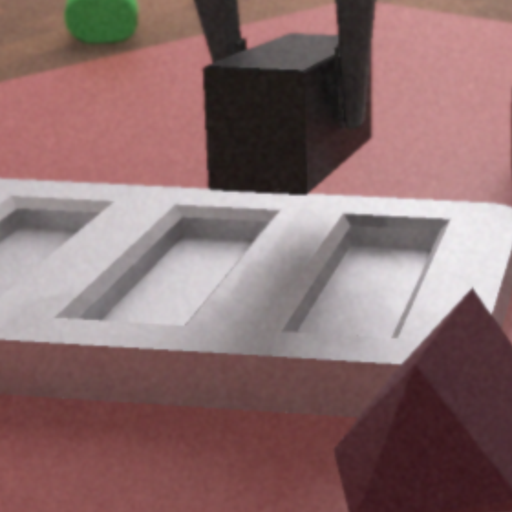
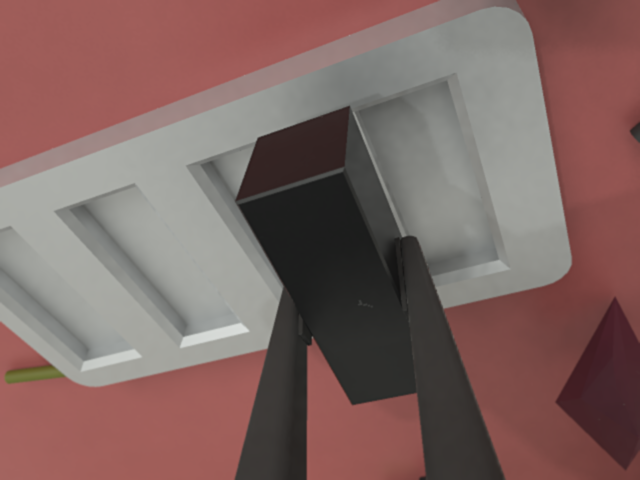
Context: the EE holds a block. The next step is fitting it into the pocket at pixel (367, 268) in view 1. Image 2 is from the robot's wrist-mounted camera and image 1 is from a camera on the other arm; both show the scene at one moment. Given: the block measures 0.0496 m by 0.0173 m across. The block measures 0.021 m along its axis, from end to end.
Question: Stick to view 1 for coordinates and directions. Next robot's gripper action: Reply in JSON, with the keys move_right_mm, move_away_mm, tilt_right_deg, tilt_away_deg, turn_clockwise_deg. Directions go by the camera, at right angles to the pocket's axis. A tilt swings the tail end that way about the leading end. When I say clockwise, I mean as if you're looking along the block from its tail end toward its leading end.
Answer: {"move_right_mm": 11.7, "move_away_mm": -14.6, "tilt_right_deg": -2, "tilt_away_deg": -6, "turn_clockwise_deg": 0}
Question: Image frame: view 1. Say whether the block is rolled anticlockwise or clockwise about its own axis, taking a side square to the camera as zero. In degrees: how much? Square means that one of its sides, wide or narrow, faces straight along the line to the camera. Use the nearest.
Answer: clockwise, 16.3°
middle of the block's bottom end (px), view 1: [298, 162]
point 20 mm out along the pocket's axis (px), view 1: [363, 166]
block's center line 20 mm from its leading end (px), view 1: [295, 57]
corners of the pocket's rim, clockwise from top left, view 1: [349, 216], [440, 221], [388, 332], [277, 325]
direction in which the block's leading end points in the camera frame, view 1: [-0.03, 0.96, 0.28]
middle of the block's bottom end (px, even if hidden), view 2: [352, 231]
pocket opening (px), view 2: [435, 198]
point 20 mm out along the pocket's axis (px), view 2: [445, 263]
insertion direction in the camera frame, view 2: [0.04, -0.68, 0.74]
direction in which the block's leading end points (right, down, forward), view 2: [0.08, -0.60, 0.80]
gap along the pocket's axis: 16.2 mm
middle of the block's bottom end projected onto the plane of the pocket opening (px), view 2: [352, 181]
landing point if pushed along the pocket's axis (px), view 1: [303, 241]
